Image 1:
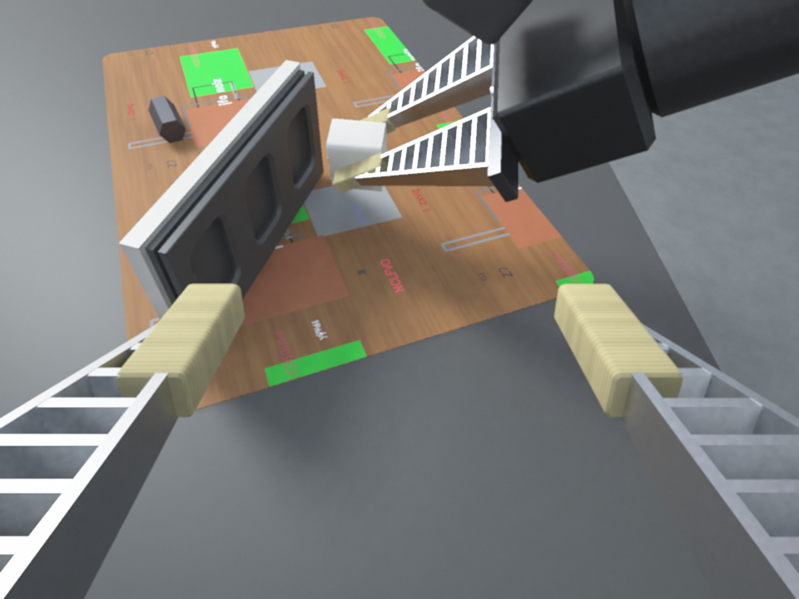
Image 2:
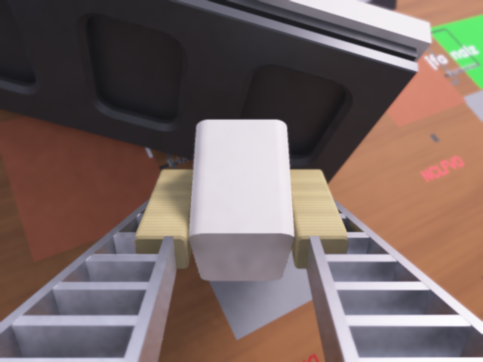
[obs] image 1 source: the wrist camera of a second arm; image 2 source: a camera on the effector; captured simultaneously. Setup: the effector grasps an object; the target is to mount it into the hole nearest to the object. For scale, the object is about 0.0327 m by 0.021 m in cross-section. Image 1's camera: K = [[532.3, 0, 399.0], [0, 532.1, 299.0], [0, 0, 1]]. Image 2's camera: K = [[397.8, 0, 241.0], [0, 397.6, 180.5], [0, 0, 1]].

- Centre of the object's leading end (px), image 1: (332, 153)
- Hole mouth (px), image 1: (302, 147)
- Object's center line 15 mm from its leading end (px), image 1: (360, 156)
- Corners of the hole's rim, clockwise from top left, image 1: (308, 103), (314, 162), (296, 190), (287, 130)
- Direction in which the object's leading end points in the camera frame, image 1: [-0.99, -0.10, 0.05]
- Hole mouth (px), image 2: (284, 122)
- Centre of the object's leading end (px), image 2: (241, 159)
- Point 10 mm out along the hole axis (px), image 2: (280, 148)
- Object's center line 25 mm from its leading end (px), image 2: (241, 250)
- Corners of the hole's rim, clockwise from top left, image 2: (256, 64), (353, 92), (305, 166), (231, 146)
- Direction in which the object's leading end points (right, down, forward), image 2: [0.00, -0.87, 0.50]
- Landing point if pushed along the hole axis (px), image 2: (255, 93)
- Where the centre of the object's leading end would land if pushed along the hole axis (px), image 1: (291, 145)

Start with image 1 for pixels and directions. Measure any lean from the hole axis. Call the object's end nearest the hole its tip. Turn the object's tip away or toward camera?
away

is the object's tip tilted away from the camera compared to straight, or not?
no

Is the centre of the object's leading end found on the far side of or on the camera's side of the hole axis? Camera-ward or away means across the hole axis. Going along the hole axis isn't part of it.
Camera's side

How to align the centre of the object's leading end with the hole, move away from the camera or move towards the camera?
Away

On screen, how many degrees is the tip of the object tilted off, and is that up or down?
6°, down

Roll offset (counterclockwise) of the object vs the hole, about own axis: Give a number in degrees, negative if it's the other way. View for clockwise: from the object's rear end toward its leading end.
11

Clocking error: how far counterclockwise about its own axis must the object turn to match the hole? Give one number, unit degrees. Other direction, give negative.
-11
